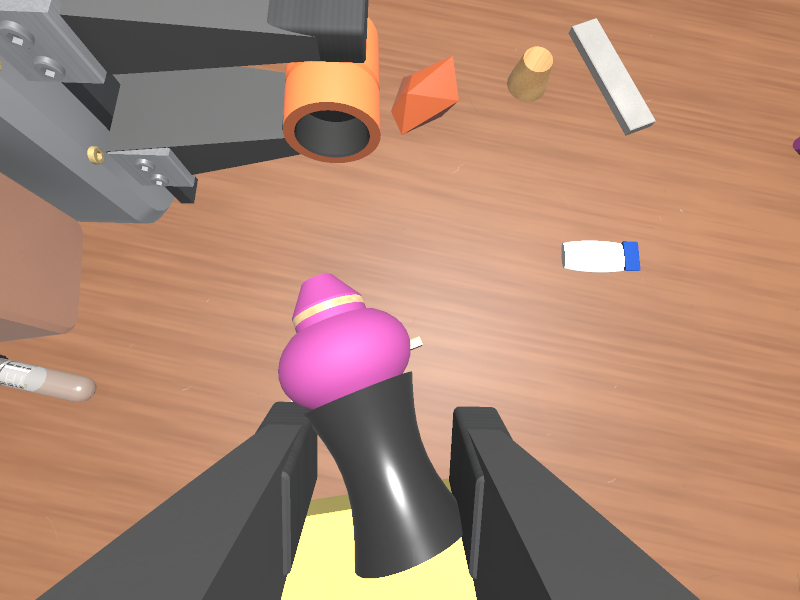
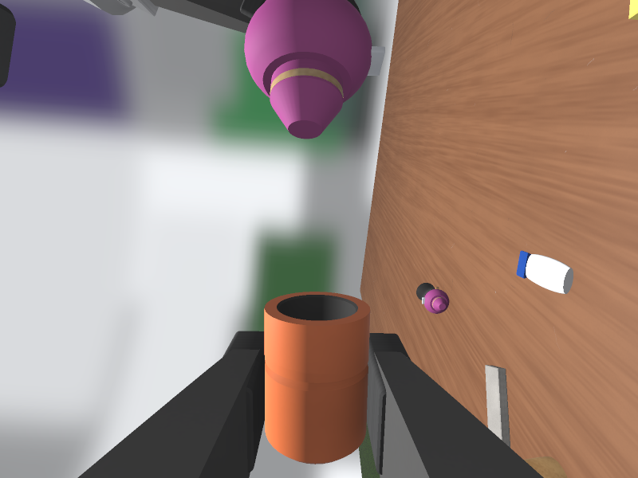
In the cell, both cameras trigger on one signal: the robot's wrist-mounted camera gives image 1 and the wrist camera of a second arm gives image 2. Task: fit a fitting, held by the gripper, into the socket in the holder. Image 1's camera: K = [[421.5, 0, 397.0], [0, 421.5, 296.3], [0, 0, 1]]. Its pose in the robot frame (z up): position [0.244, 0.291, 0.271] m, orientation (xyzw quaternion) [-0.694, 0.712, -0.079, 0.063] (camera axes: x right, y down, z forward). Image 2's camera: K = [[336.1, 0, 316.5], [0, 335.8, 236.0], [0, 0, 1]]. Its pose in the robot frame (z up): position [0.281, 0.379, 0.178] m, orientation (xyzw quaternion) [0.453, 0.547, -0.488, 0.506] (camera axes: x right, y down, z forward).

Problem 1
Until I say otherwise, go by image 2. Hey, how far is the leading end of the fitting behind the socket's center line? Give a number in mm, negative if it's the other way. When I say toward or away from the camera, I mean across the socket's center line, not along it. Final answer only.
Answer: -2.4
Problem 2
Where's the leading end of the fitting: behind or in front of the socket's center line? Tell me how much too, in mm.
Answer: in front, 2.4 mm
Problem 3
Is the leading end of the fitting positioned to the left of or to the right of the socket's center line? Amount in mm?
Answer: left, 3.1 mm
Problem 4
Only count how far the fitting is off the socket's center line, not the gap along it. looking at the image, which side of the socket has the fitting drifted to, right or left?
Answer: left
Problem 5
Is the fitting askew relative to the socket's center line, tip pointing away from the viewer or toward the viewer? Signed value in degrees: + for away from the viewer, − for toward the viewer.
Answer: -20
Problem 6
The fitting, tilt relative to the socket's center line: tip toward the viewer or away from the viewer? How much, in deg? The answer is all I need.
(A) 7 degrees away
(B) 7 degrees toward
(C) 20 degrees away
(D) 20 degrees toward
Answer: D
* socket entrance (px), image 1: (332, 135)
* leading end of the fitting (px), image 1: (317, 281)
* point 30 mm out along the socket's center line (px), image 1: (331, 248)
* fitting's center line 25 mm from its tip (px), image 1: (357, 390)
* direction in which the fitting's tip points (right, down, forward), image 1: [-0.37, -0.90, 0.21]
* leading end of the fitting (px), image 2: (305, 130)
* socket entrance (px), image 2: (317, 306)
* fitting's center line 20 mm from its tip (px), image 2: (308, 49)
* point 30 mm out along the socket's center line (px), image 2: (319, 173)
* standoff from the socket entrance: 38.8 mm
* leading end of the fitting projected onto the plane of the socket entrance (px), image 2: (303, 309)
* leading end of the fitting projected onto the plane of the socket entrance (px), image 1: (320, 127)
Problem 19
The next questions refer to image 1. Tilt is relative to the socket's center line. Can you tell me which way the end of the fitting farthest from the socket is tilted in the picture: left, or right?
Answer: Right
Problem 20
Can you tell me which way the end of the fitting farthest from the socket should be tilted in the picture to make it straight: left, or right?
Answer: Left
